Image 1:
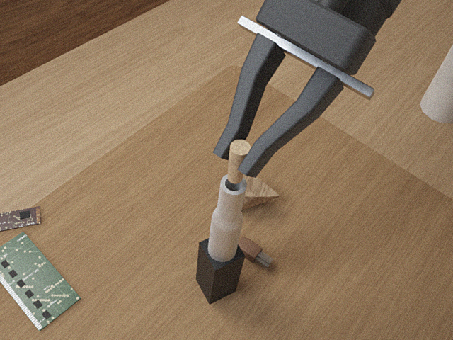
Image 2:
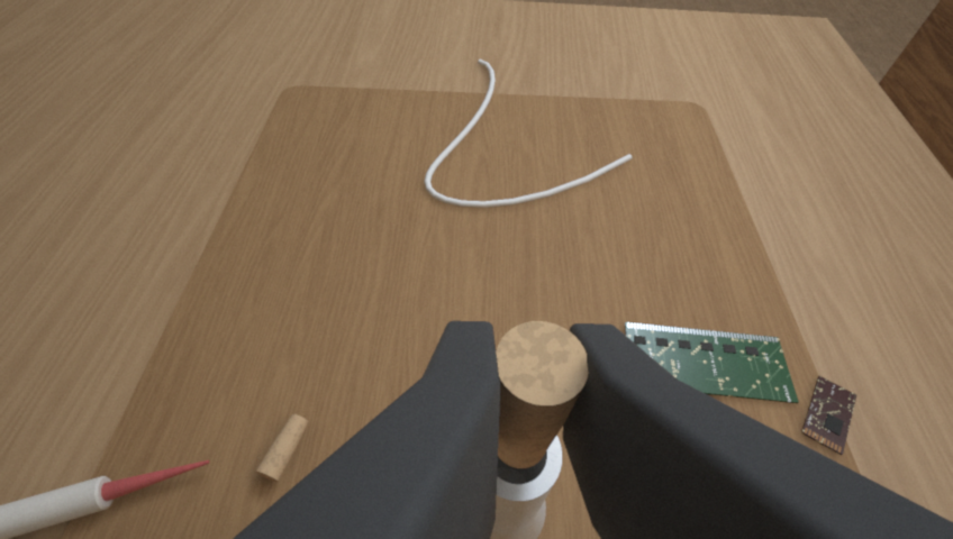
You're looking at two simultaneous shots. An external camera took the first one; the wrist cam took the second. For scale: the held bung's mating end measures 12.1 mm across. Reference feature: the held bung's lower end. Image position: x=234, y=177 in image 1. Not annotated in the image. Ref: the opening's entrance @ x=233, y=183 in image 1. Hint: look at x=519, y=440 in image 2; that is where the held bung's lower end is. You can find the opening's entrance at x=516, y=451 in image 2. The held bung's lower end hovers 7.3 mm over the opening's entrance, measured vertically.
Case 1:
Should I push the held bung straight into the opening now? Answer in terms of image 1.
Yes. It's lined up and straight, so guide it straight in.
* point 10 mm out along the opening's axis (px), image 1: x=235, y=175
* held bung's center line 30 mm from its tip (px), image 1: x=240, y=149
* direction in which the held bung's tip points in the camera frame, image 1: [-0.10, 0.60, 0.79]
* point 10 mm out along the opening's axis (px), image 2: x=521, y=434
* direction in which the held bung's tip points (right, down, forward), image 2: [-0.02, 0.61, 0.79]
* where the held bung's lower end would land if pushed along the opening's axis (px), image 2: x=516, y=452
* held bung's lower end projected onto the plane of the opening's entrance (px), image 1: x=233, y=183
